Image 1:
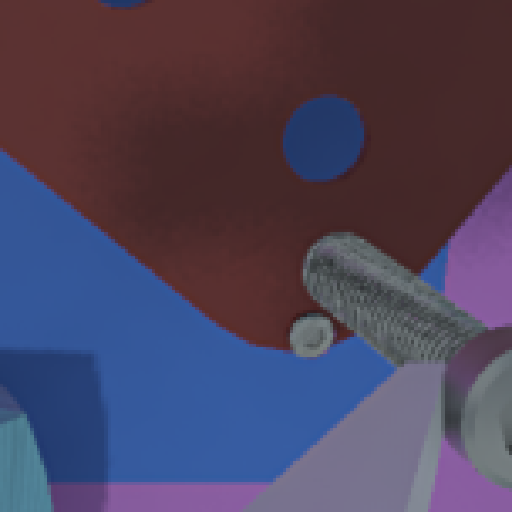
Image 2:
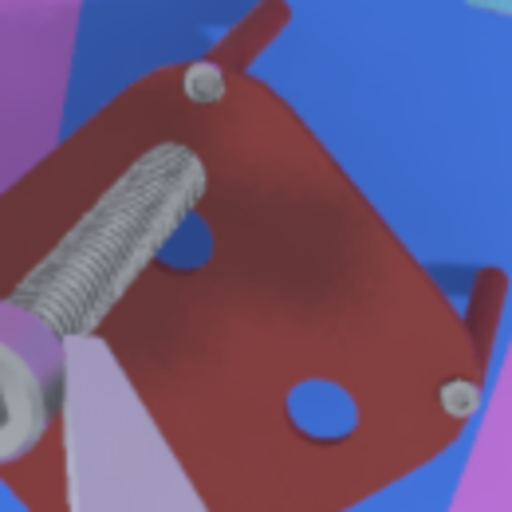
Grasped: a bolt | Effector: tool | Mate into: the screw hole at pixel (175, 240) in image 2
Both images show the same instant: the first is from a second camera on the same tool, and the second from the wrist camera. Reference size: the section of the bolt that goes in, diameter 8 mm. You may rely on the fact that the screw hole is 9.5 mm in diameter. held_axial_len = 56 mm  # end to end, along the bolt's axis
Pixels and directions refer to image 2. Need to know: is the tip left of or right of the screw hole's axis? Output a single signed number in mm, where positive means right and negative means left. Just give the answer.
1.7

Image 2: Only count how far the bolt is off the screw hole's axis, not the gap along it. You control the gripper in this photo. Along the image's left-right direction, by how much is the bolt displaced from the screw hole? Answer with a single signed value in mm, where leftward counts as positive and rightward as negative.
-1.7 mm

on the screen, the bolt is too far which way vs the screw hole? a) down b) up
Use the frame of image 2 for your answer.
b

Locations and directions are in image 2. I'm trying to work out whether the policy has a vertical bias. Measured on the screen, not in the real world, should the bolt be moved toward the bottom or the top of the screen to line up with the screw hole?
Bottom
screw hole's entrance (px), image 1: (326, 140)
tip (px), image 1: (338, 268)
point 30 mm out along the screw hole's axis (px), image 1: (417, 193)
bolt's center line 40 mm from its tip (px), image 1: (469, 369)
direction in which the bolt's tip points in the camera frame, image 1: [-0.40, -0.15, 0.91]
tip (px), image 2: (173, 174)
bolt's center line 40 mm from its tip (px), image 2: (43, 321)
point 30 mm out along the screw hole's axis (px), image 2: (91, 346)
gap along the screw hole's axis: 8.2 mm
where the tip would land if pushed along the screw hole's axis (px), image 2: (193, 151)
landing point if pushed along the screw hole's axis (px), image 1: (315, 251)
